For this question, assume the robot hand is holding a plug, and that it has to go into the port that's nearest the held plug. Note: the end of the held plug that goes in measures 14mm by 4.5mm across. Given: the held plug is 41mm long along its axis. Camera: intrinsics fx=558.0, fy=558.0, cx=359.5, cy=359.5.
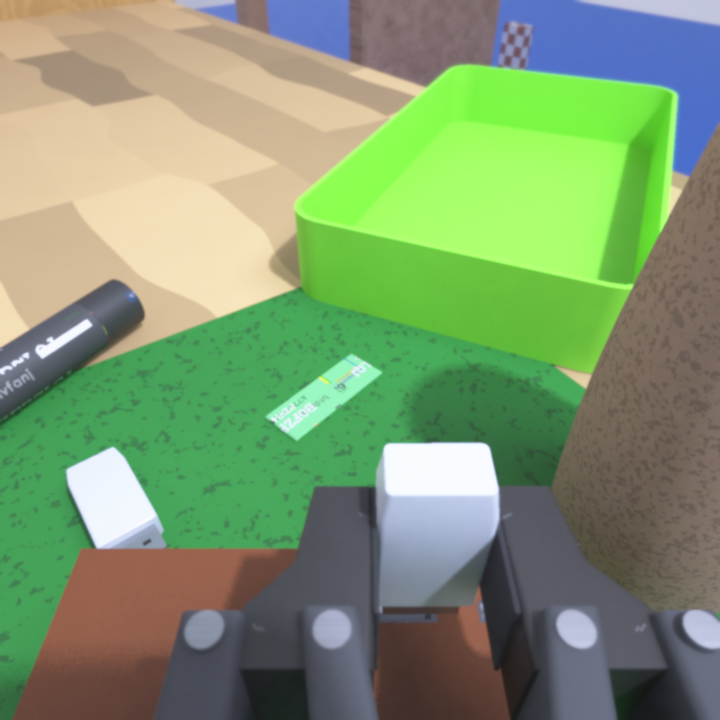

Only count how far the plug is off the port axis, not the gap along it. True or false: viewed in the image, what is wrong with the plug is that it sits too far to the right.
True
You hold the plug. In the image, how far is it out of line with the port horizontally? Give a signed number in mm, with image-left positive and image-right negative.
-4 mm
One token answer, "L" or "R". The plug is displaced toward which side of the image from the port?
R
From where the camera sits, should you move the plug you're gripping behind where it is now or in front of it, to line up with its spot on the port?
Behind
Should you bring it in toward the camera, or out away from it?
Out away from it
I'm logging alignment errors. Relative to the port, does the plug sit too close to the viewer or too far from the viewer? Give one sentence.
It sits too close to the viewer.
